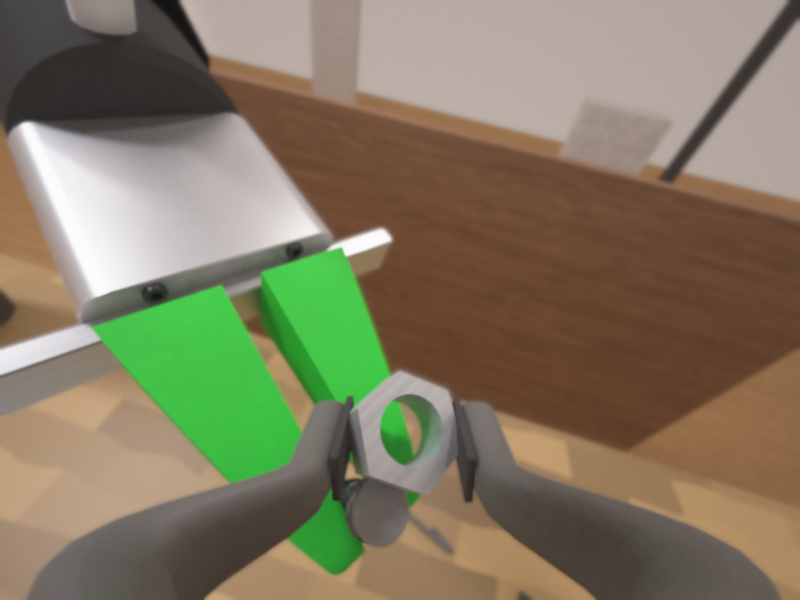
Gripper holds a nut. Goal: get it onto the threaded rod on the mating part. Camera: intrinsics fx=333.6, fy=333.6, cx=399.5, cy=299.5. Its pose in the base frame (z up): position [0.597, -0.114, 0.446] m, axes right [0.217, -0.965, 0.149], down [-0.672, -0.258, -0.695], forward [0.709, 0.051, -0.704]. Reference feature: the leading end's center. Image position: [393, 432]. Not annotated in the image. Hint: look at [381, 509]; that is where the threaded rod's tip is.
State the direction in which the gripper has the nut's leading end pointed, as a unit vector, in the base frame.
[0.25, 0.28, -0.93]

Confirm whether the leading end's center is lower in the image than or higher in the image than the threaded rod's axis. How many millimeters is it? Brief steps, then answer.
Leading end at [393, 432], threaded rod at [381, 509]
Gap along the axis ≈ 1.3 mm
Pushed straight on, it lands at [391, 433]
Its miss has a component of 69.2 px up in the image
Scale that way ≈ 5.44 px/mm
Offset = 69.2 / 5.44 = 12.7 mm
Answer: 12.7 mm higher

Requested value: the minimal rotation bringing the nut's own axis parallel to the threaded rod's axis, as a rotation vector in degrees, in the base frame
[-2, 6, 1]

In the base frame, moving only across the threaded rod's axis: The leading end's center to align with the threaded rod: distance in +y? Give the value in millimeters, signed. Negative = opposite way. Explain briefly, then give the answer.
Move down in the image ≈ 12.7 mm, along [-0.82, -0.50, -0.26]
Move away from the camera ≈ -5.7 mm, along [0.55, -0.83, -0.14]
y: 12.7 × -0.5 + -5.7 × -0.83 = -1.6 mm
Answer: -1.6

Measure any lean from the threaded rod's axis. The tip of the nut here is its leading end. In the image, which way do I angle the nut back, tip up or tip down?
Tip down

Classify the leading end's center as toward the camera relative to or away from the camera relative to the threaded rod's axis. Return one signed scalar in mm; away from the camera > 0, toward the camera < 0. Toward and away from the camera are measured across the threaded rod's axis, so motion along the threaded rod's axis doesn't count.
5.7

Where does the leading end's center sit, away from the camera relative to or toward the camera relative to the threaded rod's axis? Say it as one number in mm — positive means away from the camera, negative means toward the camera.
5.7

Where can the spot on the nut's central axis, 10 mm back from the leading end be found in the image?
[412, 429]

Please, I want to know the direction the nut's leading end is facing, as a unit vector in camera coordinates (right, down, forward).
[-0.36, 0.41, 0.84]

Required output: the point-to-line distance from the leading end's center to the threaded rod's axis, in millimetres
13.9
